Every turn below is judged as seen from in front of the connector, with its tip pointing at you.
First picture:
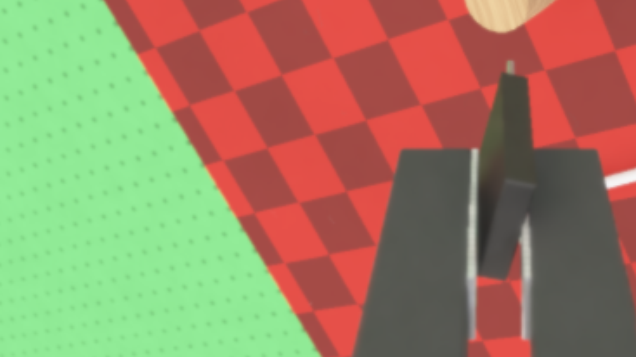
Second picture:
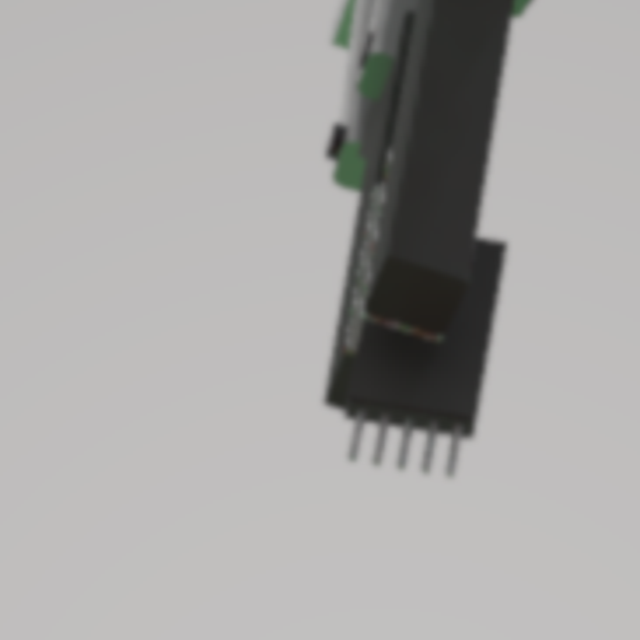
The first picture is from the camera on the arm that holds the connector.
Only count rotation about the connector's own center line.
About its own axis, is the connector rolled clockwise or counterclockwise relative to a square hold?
counterclockwise
